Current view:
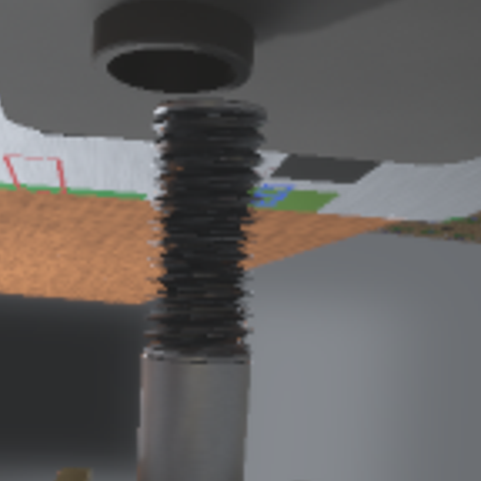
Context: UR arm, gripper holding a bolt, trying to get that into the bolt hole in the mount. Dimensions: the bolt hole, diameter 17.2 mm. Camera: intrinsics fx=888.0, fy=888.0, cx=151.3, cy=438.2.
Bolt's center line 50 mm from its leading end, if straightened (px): x=186, y=476
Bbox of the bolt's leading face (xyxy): [157, 98, 264, 117]
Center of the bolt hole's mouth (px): x=171, y=72
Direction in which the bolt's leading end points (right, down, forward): [0.05, -0.98, -0.20]
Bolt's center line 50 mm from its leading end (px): x=190, y=468
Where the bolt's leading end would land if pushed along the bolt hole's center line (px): x=212, y=79
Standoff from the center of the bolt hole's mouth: 3.9 mm
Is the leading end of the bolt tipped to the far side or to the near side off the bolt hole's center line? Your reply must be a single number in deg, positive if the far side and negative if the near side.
-7
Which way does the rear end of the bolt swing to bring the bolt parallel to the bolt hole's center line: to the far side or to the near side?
Near side
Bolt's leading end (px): x=210, y=108
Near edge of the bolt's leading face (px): x=212, y=98
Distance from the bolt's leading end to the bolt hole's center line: 5.8 mm
